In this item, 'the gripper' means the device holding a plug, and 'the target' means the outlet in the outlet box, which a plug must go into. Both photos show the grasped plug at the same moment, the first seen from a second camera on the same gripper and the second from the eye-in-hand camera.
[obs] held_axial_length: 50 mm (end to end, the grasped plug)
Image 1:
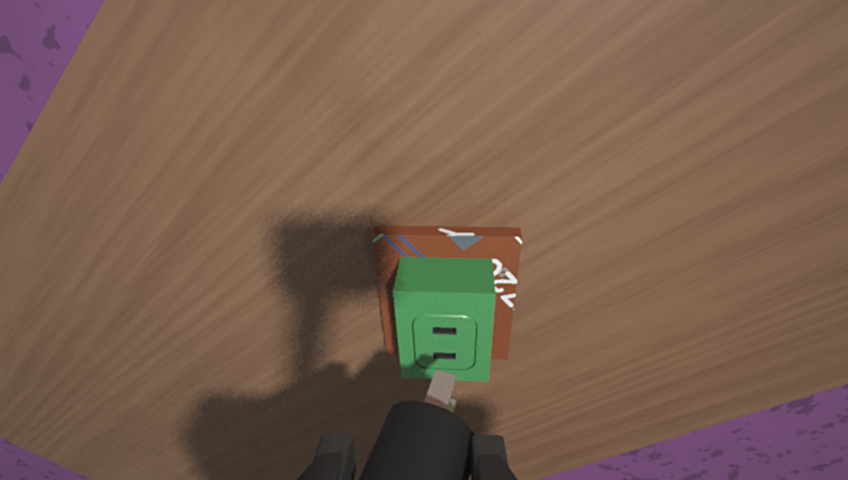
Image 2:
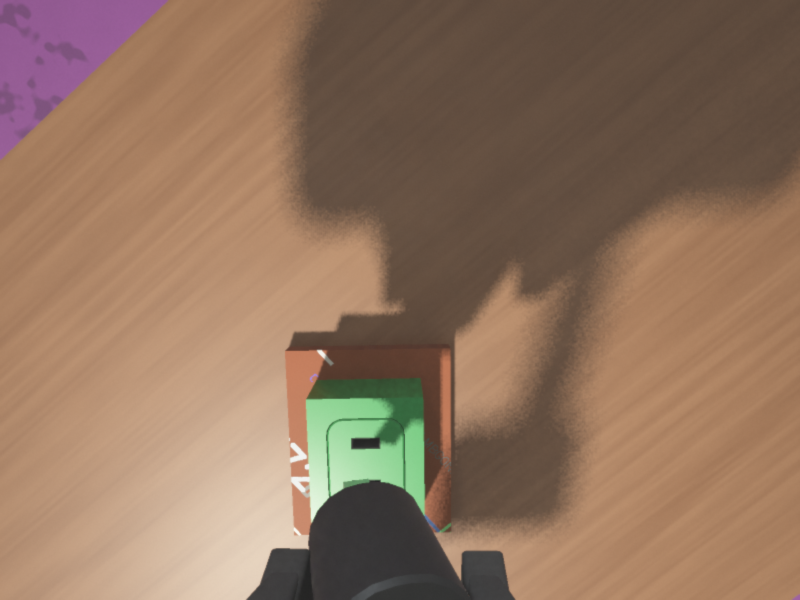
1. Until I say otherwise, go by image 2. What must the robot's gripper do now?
Swing the plug's rear end 13° left and 4° away from the camera, pivoting on its tip. Shift the plug 1 mm right and 2 mm toward the camera. Then push it straight in.
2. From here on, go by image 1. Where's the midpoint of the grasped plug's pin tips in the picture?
[446, 385]
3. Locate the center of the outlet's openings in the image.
[444, 343]
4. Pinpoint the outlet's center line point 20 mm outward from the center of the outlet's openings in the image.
[441, 392]
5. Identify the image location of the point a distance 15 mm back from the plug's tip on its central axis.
[432, 429]
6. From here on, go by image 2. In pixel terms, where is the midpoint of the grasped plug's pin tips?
[356, 506]
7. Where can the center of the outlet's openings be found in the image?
[366, 464]
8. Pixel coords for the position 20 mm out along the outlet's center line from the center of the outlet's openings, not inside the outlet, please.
[361, 501]
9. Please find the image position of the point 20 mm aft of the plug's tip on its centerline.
[370, 552]
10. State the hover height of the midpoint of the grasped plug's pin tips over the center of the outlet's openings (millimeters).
19
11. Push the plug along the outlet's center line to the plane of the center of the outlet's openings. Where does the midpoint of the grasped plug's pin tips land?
[361, 471]
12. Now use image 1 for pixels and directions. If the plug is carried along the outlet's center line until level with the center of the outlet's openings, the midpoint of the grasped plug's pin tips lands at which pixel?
[448, 339]
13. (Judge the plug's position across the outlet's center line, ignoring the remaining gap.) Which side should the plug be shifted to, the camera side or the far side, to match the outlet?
The far side, 2 mm.
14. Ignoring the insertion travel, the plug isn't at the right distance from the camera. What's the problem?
It's too close to the camera.
